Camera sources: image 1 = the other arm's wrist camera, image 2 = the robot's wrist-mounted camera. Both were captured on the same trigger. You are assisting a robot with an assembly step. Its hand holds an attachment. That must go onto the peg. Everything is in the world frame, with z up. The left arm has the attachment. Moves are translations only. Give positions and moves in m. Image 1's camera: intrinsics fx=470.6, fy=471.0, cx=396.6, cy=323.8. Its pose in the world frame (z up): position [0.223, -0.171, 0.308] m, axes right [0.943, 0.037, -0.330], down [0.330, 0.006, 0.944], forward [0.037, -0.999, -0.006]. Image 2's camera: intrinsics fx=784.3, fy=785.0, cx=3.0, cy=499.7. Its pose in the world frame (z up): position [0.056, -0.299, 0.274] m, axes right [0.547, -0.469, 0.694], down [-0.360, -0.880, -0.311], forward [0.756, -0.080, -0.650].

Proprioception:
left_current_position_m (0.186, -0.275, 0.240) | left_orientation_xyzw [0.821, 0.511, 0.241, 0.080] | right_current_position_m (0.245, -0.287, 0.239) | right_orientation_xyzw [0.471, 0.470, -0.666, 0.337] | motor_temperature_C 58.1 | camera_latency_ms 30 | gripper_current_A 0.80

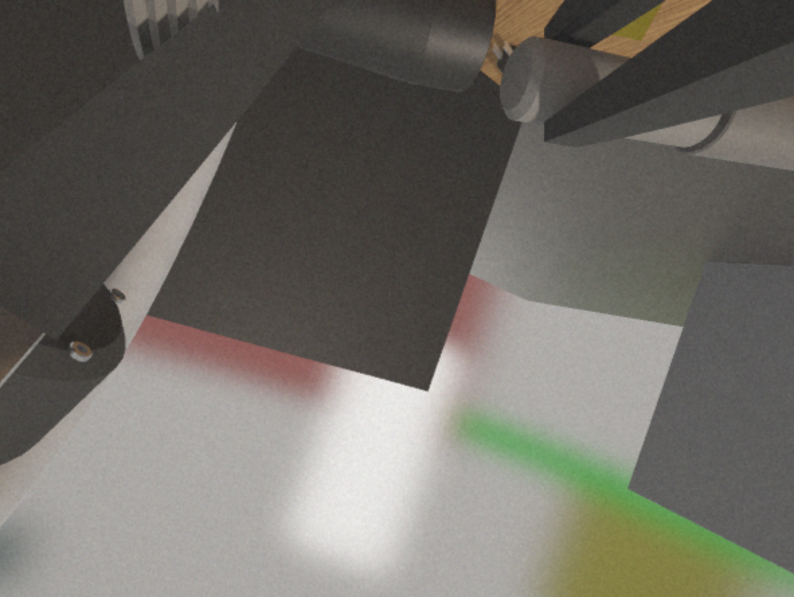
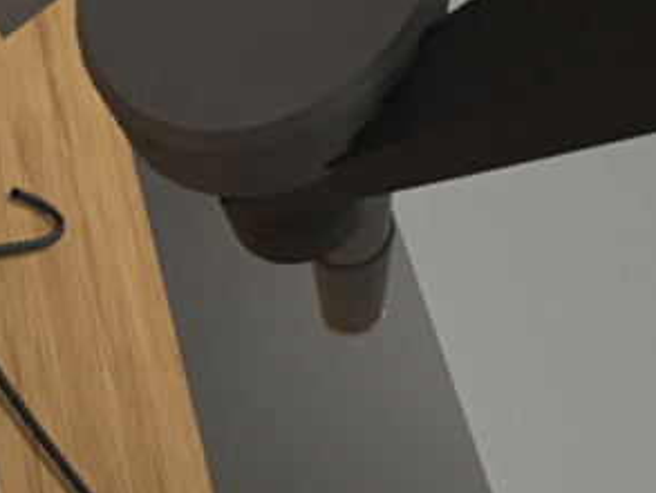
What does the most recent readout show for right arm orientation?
[0.471, 0.470, -0.666, 0.337]

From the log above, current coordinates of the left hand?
(0.186, -0.275, 0.240)
